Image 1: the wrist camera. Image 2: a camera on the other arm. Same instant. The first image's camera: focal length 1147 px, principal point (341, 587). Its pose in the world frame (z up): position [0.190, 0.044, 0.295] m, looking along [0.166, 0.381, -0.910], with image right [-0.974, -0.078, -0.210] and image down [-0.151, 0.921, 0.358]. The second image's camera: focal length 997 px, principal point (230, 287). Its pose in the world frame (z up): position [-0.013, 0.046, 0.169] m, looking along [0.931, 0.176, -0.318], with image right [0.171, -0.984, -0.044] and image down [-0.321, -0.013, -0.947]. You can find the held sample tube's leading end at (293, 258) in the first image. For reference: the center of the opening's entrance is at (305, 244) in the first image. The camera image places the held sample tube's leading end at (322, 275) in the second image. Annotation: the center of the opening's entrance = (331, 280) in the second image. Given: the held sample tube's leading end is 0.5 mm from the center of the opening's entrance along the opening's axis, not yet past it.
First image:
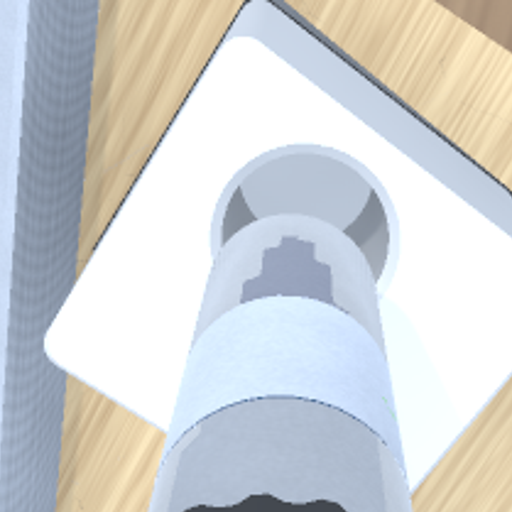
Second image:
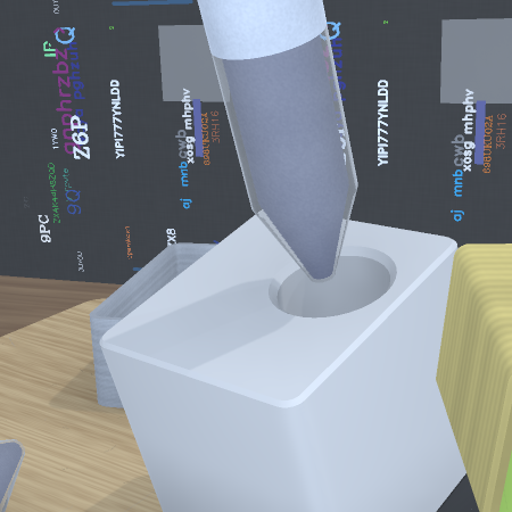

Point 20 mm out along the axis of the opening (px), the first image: (305, 276)
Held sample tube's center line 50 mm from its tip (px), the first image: (289, 353)
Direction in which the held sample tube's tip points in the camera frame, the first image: [-0.02, -0.52, 0.85]
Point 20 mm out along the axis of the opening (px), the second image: (317, 215)
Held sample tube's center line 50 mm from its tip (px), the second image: (283, 104)
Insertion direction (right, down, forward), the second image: [0.24, 0.83, 0.50]
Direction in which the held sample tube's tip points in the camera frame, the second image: [0.24, 0.83, 0.50]
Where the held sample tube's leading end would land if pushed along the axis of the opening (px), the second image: (322, 277)
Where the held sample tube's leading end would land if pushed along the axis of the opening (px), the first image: (293, 257)

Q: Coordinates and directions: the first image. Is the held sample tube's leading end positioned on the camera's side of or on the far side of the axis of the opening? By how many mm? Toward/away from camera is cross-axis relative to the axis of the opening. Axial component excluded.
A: Far side, 3 mm

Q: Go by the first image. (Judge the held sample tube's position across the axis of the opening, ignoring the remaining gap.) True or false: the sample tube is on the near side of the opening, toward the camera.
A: False

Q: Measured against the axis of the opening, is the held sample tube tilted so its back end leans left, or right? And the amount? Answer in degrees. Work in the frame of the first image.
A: 0°

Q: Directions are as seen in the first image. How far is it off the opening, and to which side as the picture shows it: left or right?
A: 2 mm to the left
